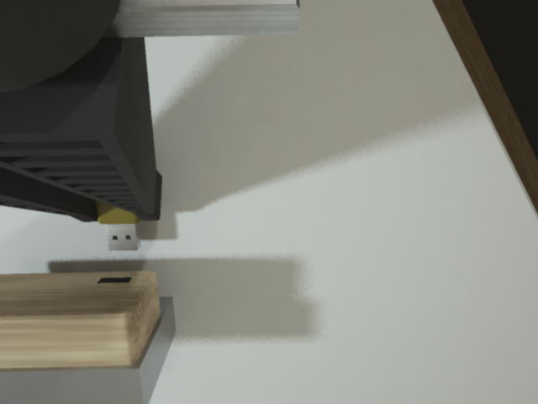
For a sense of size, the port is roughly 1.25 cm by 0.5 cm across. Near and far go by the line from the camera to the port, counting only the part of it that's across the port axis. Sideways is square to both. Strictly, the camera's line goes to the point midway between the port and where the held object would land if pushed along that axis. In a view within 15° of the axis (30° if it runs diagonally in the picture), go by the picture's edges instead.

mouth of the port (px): x=114, y=280
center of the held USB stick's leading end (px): x=125, y=248
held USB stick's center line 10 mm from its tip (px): x=122, y=225
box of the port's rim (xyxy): [95, 277, 132, 283]
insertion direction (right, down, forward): [0.02, 0.96, 0.26]
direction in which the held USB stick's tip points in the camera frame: [0.01, 0.96, 0.26]
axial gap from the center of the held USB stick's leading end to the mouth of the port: 8.5 mm
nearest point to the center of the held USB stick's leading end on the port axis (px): x=112, y=260
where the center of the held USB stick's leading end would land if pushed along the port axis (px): x=127, y=267
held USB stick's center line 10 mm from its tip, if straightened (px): x=122, y=225
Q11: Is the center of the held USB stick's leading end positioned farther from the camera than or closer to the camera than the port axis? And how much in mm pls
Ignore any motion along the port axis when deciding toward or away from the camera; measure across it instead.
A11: 10.5 mm farther
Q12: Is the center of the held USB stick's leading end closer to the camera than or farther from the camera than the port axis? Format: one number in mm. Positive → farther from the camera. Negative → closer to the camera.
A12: +10.5
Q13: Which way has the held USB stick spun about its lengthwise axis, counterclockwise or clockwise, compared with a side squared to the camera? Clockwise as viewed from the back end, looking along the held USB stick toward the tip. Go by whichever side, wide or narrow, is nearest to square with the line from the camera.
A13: clockwise
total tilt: 0°
